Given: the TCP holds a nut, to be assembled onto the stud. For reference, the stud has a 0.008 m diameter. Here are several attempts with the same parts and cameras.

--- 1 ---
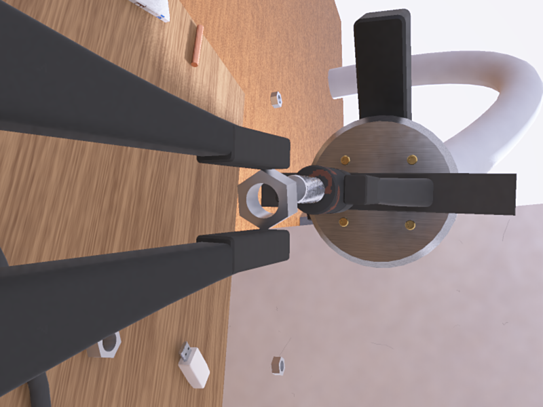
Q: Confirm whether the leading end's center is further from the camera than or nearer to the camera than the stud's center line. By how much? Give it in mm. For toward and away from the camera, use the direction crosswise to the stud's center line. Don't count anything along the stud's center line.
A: Further, 1 mm

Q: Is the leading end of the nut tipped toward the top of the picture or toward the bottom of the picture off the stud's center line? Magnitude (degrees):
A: Up, 8 degrees

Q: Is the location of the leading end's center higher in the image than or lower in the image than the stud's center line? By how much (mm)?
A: Lower, 2 mm

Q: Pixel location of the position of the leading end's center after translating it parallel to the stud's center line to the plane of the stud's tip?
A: (288, 196)

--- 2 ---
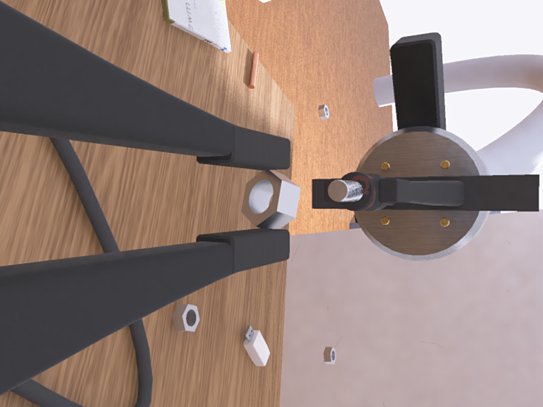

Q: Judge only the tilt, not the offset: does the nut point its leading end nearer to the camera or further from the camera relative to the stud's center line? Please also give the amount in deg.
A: Nearer, 18 degrees

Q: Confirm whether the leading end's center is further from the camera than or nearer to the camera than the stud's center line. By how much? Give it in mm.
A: Nearer, 5 mm

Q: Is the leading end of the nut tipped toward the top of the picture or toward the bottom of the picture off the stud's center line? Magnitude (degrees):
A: Down, 14 degrees

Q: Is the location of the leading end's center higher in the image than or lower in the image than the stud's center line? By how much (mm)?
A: Lower, 4 mm

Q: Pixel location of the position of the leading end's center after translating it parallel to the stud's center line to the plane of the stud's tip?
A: (350, 202)

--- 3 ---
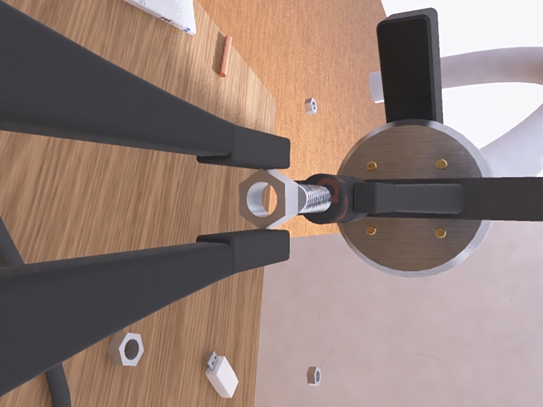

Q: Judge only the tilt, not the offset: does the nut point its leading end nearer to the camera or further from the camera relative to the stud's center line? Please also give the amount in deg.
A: Nearer, 1 degree

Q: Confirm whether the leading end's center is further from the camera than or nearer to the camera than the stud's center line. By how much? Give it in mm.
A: Further, 1 mm

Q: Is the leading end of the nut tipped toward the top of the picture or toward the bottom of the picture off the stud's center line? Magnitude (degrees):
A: Up, 2 degrees

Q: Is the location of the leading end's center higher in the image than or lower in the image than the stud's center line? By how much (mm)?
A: 0 mm

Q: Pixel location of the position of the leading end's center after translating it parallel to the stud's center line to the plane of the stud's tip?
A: (289, 198)

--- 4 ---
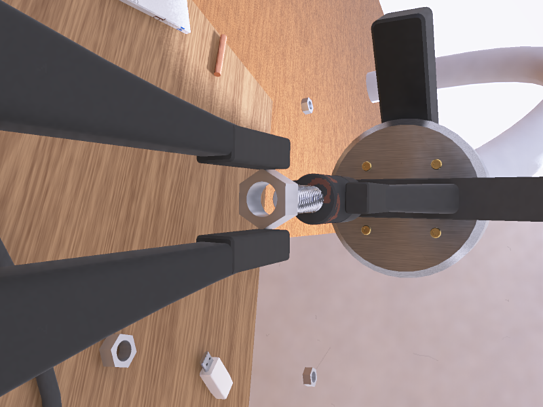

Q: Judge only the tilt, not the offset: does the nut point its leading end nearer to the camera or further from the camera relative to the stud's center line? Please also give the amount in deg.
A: 0 degrees

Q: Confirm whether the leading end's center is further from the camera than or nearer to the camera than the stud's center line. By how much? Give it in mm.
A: 0 mm

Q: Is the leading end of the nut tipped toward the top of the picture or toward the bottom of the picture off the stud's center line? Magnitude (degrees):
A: 0 degrees

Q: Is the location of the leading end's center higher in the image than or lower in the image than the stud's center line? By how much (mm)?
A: 0 mm

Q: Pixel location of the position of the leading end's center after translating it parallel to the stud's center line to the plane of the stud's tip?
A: (285, 199)

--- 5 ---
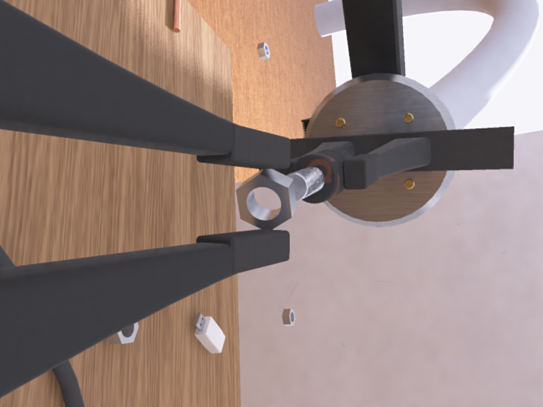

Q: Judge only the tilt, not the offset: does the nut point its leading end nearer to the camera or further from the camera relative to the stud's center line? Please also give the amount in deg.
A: Further, 4 degrees

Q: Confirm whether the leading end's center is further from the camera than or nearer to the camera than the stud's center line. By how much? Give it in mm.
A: Further, 2 mm

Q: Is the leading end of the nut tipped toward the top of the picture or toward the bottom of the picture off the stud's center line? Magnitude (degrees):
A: Up, 13 degrees

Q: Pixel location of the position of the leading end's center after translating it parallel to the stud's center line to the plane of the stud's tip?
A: (286, 187)

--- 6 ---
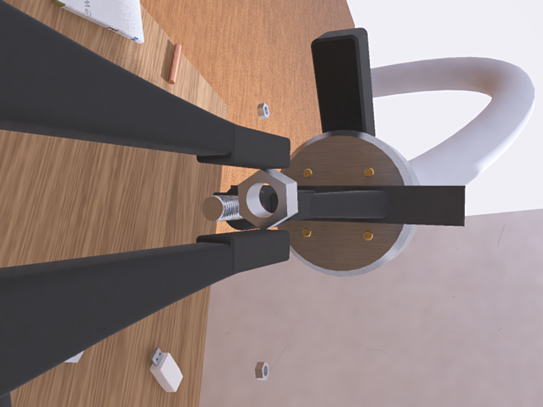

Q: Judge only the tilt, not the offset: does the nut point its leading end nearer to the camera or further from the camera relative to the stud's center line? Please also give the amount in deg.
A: 0 degrees

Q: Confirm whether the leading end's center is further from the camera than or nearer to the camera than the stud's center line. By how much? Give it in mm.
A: Nearer, 25 mm

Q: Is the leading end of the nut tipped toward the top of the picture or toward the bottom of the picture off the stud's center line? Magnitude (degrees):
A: Up, 7 degrees

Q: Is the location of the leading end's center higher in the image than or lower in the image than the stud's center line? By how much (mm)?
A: Higher, 3 mm

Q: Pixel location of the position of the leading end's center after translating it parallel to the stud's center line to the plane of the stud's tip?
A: (290, 197)

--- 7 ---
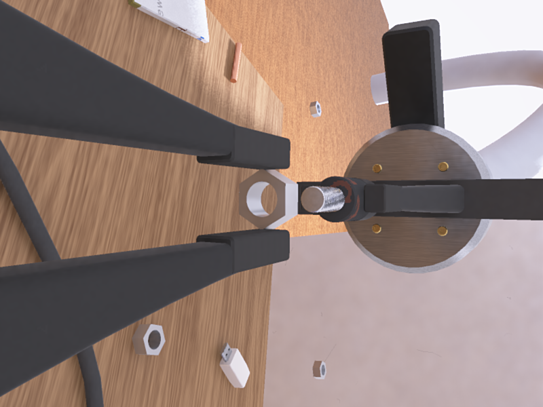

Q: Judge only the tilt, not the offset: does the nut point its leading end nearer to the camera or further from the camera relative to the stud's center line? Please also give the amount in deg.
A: 0 degrees

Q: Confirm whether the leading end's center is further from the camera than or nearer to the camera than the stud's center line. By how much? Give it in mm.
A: 0 mm

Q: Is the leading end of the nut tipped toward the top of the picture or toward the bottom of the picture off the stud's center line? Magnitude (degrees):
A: 0 degrees

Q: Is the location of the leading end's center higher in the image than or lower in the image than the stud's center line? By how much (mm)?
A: 0 mm

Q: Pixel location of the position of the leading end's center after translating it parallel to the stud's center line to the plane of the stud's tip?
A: (312, 199)

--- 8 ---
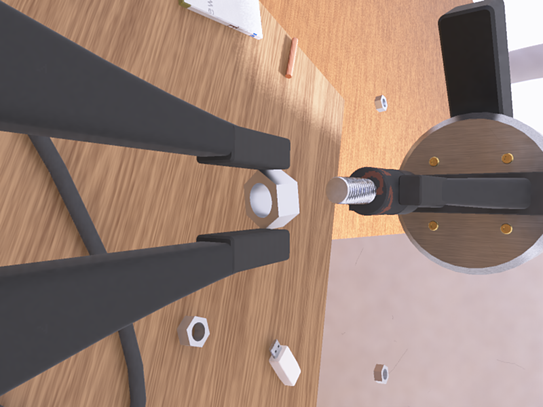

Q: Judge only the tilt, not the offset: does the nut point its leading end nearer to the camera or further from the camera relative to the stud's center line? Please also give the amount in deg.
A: Nearer, 11 degrees

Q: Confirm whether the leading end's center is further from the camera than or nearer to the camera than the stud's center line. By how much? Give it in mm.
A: Further, 3 mm

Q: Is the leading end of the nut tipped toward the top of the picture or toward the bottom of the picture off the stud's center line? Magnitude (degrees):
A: Up, 7 degrees

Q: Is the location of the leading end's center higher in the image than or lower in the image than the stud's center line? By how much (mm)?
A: Lower, 2 mm

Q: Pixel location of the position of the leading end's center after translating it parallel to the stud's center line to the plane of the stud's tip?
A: (326, 197)
